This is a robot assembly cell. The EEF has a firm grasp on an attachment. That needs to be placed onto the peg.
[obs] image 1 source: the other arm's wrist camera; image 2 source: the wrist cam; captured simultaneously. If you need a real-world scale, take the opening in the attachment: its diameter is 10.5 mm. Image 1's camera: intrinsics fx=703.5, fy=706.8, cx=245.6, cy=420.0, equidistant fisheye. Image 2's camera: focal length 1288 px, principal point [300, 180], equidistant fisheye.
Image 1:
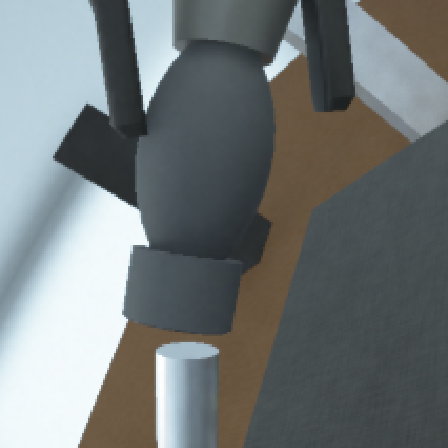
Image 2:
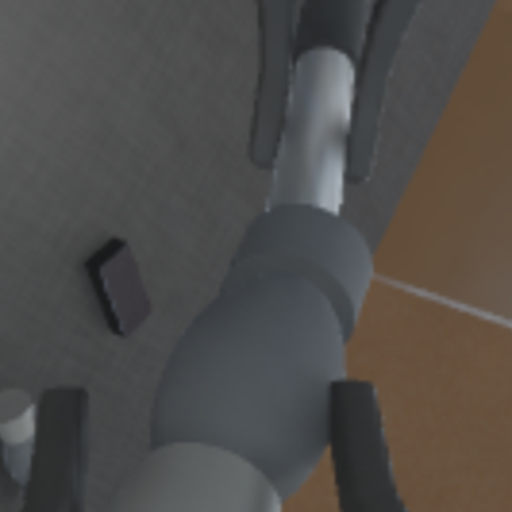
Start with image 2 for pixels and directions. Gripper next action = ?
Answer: Tilt the attachment's tail end 9° right and 5° closer to the camera, pivoting on its leading end. Shift the attachment 1.6 mm left and 9.9 mm farther from the camera. Then guide it straight on.

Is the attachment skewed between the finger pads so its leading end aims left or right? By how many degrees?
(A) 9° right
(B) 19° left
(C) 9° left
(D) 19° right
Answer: D
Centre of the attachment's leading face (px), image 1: [176, 322]
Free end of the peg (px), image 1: [186, 350]
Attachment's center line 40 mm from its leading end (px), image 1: [223, 50]
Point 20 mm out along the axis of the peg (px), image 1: [187, 226]
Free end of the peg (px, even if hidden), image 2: [290, 287]
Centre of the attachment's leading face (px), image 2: [307, 257]
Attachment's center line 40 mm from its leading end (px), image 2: [207, 498]
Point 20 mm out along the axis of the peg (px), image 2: [274, 386]
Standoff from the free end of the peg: 7.0 mm
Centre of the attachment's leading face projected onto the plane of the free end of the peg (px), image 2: [312, 225]
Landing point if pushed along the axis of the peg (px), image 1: [177, 369]

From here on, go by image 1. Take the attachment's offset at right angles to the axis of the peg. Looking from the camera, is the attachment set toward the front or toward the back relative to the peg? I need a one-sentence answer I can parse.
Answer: It is set toward the front.

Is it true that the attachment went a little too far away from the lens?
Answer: No
